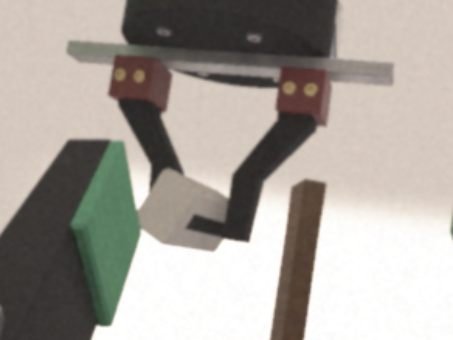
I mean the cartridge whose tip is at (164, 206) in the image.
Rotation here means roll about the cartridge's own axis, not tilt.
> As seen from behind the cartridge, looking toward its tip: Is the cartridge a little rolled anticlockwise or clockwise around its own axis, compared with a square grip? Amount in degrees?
Anticlockwise, 26°
